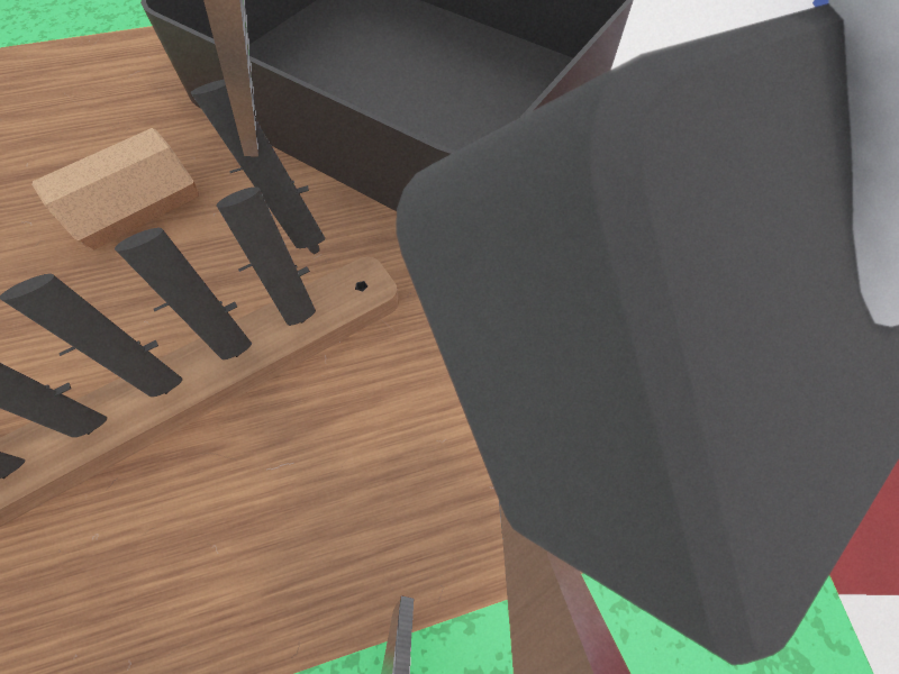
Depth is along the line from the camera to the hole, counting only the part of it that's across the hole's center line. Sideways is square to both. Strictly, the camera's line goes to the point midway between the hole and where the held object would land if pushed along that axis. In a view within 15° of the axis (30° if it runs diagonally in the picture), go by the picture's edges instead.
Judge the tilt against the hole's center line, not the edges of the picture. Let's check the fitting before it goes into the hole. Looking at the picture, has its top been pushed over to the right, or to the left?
Left

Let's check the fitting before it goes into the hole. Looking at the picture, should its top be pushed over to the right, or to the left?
Right

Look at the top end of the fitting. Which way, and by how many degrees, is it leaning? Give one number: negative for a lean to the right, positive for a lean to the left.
+9°

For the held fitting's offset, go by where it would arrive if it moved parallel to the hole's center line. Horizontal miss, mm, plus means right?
-13.6 mm

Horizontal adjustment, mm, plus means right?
13.6 mm

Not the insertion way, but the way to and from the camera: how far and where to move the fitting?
16.1 mm closer to the camera

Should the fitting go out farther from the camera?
No

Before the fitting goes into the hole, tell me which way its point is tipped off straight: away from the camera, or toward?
Toward

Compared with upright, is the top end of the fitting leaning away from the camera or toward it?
away
